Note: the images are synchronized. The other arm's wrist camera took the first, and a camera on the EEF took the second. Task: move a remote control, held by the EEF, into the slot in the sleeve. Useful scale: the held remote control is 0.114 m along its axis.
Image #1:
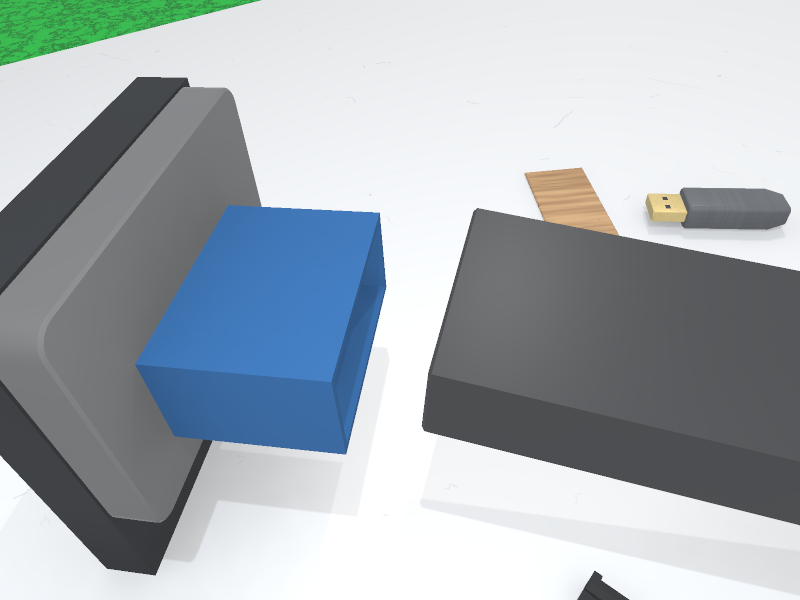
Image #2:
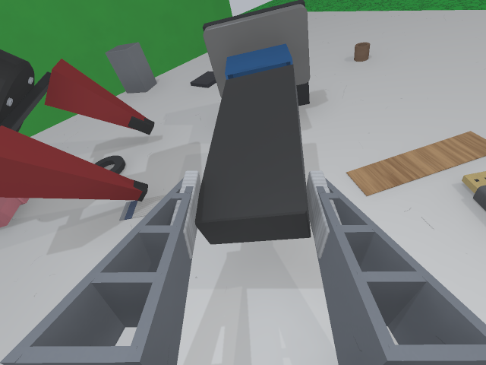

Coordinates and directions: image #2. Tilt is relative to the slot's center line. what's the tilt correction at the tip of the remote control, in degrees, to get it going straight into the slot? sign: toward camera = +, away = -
-6°
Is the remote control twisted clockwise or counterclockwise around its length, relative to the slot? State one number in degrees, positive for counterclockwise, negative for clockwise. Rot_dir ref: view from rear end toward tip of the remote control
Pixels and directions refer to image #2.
3
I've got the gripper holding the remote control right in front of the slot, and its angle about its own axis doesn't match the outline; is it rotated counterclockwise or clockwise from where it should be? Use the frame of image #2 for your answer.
It's rotated 3° counterclockwise from where it should be.
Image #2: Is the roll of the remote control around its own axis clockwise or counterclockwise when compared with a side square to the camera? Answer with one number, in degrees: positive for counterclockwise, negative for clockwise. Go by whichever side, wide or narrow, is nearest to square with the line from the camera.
16
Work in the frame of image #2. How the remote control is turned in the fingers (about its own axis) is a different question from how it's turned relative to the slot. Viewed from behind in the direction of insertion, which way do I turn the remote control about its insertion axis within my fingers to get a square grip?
Clockwise
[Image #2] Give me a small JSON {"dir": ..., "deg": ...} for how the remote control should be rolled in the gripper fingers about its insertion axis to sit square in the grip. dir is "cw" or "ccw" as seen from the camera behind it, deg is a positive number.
{"dir": "cw", "deg": 16}
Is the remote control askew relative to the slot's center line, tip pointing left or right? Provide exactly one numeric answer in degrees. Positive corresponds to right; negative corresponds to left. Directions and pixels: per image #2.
6
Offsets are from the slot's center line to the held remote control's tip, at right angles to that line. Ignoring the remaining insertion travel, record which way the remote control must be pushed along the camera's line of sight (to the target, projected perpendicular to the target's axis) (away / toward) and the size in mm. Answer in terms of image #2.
Away, 5.1 mm
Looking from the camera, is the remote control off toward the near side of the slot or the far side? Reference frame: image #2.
Near side
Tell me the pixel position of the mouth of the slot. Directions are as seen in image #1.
(364, 325)
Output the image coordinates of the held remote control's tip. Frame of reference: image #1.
(448, 312)
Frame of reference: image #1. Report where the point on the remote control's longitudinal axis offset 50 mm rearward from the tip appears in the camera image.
(699, 367)
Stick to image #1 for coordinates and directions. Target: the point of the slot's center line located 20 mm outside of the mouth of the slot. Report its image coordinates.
(456, 332)
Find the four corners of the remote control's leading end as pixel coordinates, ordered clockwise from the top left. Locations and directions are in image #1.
(473, 211), (463, 269), (421, 425), (428, 372)
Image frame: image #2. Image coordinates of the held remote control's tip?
(261, 85)
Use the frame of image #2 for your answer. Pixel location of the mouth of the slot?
(260, 82)
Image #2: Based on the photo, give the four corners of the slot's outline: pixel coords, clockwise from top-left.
(227, 75), (290, 61), (292, 89), (234, 101)
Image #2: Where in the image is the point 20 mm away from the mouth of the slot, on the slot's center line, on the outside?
(262, 93)
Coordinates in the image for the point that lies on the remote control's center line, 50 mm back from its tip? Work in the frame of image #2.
(258, 131)
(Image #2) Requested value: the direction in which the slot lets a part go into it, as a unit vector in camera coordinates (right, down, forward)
[-0.01, -0.69, 0.73]
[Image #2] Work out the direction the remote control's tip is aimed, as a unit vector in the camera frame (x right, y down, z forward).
[0.07, -0.77, 0.64]
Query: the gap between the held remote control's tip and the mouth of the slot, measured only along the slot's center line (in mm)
18.2 mm
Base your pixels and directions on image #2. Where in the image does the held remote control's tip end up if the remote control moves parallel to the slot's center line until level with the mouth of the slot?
(260, 75)
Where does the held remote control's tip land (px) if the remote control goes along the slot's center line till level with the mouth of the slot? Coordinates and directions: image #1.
(362, 306)
